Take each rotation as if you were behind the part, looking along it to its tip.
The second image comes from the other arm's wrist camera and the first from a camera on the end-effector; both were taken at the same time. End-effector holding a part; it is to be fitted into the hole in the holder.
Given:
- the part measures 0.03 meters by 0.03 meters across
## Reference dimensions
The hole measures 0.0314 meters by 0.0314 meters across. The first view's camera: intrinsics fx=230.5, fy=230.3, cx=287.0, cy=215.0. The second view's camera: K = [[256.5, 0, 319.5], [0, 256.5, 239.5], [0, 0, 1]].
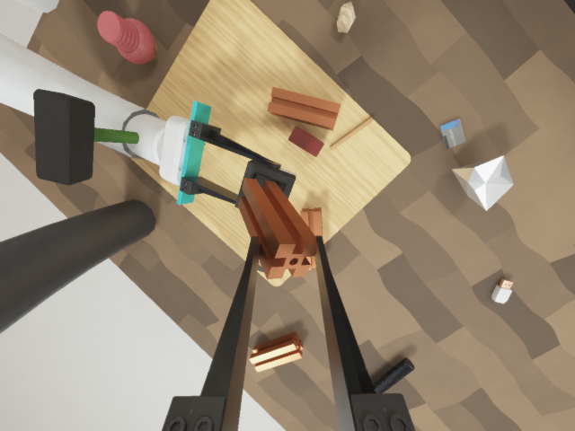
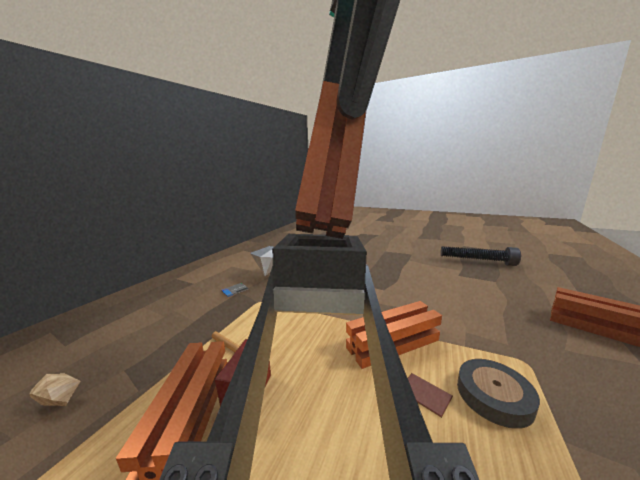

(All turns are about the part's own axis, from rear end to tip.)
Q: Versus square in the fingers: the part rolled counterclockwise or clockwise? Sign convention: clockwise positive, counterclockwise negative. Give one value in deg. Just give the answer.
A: +18.8
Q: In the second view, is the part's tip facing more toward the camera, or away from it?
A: Toward
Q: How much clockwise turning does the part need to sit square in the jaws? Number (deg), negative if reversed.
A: -18.8
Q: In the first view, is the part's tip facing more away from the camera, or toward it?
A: Away
